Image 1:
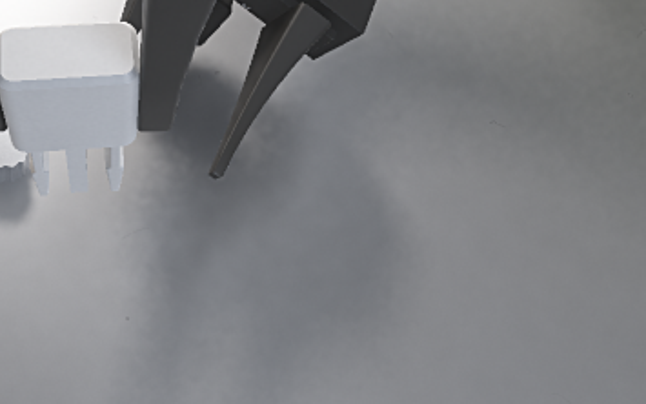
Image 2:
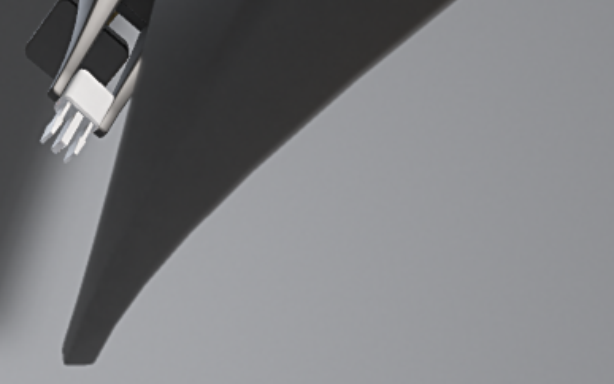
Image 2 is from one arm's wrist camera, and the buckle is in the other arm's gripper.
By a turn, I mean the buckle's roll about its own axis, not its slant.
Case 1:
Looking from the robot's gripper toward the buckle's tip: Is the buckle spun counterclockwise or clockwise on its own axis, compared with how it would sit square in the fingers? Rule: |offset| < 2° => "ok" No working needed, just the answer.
counterclockwise

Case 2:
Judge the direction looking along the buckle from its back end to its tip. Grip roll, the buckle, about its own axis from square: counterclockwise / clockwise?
counterclockwise

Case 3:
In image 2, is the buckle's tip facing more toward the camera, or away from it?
toward

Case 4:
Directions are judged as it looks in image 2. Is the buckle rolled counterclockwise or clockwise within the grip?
clockwise

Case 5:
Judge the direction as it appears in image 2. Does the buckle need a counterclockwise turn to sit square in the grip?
yes
